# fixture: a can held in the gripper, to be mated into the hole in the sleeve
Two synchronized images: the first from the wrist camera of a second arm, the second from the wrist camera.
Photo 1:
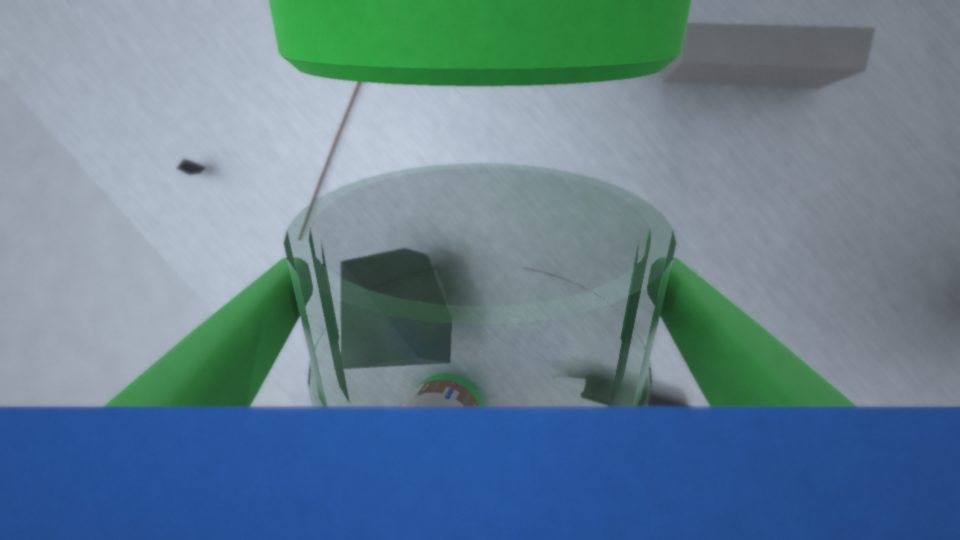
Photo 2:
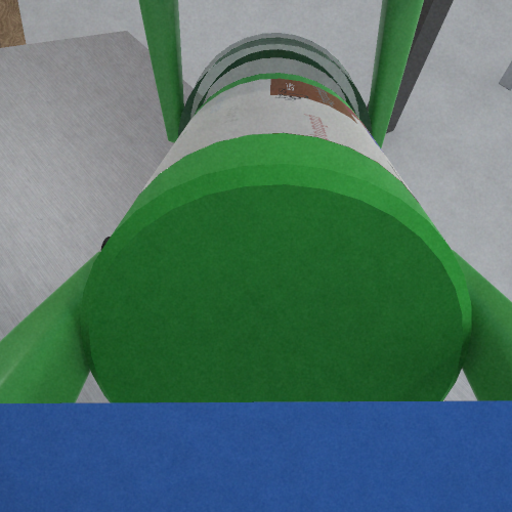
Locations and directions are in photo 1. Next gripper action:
It's lined up and straight, so push it straight in.

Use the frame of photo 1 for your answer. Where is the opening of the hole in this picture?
[480, 215]

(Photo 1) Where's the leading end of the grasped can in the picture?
[480, 62]

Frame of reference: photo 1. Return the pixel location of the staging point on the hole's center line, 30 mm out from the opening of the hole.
[480, 42]

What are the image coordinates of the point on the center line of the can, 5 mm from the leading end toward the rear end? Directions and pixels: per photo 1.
[480, 27]

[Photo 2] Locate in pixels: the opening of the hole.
[275, 151]

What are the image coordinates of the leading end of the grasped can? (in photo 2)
[275, 175]

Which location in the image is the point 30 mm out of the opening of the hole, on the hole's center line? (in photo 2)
[275, 178]

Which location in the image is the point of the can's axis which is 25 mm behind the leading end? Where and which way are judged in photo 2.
[275, 205]

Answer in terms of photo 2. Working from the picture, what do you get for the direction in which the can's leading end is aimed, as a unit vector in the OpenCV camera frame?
[0.00, -0.51, 0.86]

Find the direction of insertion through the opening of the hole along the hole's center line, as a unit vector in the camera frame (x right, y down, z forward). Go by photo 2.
[0.00, -0.51, 0.86]

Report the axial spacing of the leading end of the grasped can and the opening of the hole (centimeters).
2.71

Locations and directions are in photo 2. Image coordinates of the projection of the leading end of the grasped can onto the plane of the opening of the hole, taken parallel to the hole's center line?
[275, 151]

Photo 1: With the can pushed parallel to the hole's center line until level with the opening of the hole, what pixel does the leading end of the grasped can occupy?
[480, 215]
